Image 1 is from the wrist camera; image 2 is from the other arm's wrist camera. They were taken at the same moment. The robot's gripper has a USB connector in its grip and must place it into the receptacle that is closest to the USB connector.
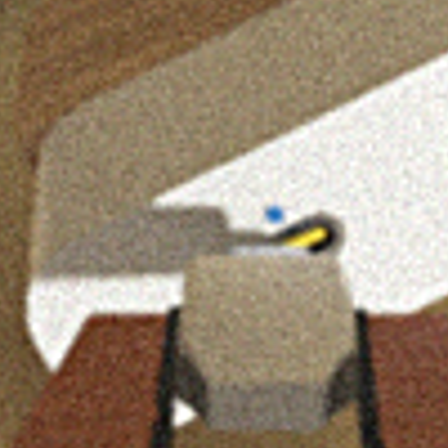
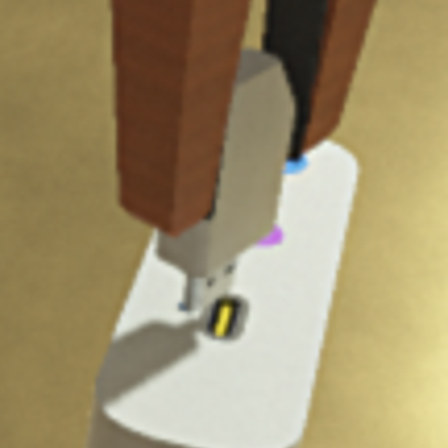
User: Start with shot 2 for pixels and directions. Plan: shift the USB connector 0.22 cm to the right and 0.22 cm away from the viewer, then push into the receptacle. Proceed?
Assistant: Not yet. Swing the USB connector's rear end 2 degrees to the right and 5 degrees away from the viewer, pivoting on its tip. Turn it 26 degrees anticlockwise, as seen from its rear end. Then make that move, and push it straight in.
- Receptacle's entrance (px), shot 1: (294, 249)
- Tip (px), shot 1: (267, 257)
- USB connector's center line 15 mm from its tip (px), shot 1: (266, 328)
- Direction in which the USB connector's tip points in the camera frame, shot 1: [0.01, -0.27, 0.96]
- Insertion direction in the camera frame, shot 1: [-0.08, -0.27, 0.96]
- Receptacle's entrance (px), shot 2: (223, 316)
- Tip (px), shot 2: (207, 295)
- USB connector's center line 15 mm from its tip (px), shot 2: (224, 182)
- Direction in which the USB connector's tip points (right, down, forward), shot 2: [-0.05, 0.85, 0.53]
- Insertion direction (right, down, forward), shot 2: [-0.10, 0.88, 0.46]
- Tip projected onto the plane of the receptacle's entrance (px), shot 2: (202, 321)
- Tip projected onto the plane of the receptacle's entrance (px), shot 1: (263, 242)
